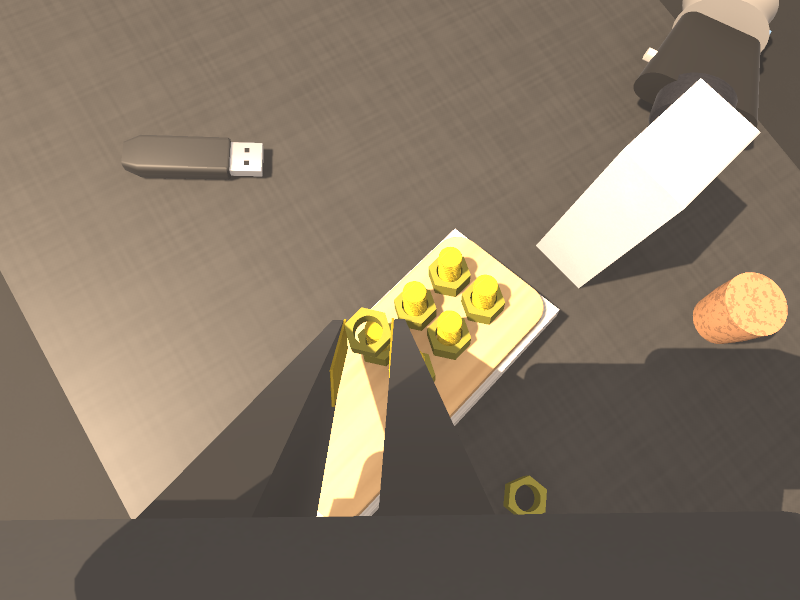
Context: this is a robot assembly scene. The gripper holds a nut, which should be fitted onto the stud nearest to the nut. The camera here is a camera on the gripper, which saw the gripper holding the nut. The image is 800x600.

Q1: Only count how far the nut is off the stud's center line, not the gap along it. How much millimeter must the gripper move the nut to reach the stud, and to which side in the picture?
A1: 2.7 mm to the right

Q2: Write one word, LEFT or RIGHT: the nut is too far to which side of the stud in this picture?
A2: LEFT

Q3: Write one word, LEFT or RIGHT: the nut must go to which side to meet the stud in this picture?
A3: RIGHT

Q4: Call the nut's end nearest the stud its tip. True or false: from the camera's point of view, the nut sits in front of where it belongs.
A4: True

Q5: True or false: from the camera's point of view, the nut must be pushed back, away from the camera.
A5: True

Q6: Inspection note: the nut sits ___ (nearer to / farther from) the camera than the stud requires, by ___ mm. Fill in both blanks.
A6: Nearer to, 3.1 mm

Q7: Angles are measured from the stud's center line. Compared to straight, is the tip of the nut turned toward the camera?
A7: No

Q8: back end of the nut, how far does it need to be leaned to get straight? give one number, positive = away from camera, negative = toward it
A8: +8°
